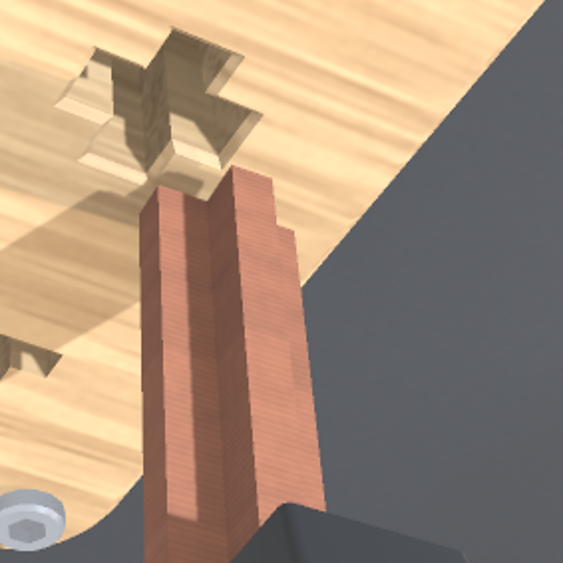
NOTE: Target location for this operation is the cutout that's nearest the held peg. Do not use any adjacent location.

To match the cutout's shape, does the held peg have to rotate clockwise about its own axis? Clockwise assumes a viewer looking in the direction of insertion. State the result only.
Yes
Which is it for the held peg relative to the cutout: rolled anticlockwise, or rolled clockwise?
Anticlockwise
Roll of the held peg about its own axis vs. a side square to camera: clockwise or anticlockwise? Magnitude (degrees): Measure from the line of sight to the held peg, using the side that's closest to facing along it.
Clockwise, 30°
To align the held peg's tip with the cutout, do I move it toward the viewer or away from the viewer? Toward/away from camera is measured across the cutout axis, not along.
Toward
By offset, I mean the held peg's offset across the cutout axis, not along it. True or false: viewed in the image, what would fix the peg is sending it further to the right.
False
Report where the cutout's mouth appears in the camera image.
(159, 110)
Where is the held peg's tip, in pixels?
(216, 217)
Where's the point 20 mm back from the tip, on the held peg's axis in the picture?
(236, 528)
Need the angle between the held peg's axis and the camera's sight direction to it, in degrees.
44°
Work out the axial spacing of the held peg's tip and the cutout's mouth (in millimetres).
2.0 mm
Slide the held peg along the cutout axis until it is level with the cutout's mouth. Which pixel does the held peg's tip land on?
(213, 191)
